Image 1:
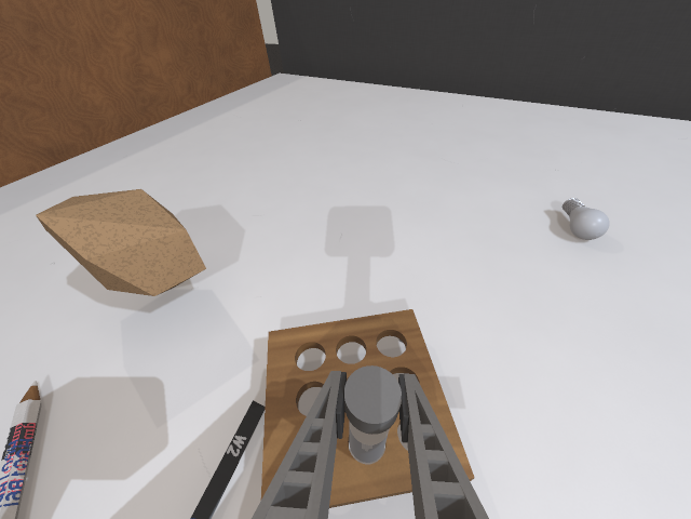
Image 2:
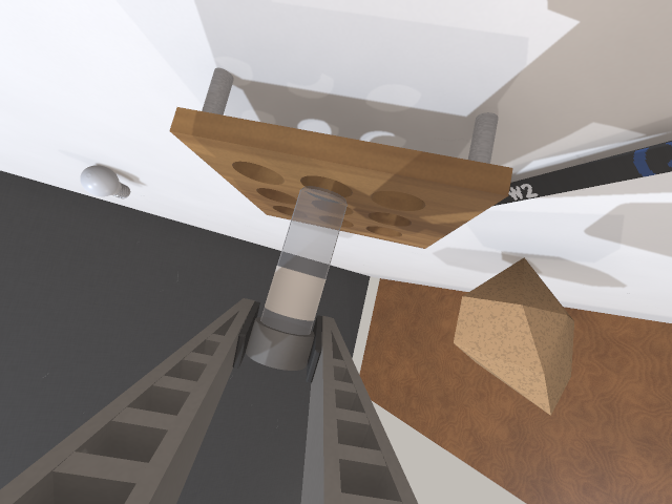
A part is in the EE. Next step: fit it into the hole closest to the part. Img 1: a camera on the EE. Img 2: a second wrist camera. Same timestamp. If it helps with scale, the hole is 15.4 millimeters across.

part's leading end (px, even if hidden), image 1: [366, 442]

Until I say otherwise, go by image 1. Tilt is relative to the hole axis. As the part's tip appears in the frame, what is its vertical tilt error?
Tip tilted down

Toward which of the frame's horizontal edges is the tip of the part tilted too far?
Toward the bottom edge
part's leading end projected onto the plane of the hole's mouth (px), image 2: [326, 186]
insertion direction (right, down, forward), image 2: [0.23, -0.97, 0.12]
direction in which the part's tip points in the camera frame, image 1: [0.01, 0.73, 0.69]
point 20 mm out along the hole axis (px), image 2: [310, 254]
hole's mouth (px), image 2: [326, 187]
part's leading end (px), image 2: [324, 195]
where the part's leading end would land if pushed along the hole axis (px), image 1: [366, 444]

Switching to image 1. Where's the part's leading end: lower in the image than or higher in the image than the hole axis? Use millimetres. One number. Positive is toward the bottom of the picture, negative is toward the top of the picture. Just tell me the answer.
+1.0

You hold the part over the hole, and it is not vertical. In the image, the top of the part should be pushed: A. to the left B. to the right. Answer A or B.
A

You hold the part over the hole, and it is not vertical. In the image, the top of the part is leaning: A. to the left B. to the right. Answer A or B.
B
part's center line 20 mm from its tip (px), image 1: [368, 424]
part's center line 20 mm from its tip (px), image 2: [304, 262]
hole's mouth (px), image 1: [366, 441]

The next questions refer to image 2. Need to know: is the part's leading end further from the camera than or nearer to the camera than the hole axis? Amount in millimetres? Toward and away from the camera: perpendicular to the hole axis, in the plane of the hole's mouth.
nearer, 1.0 mm

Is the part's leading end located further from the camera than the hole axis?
no
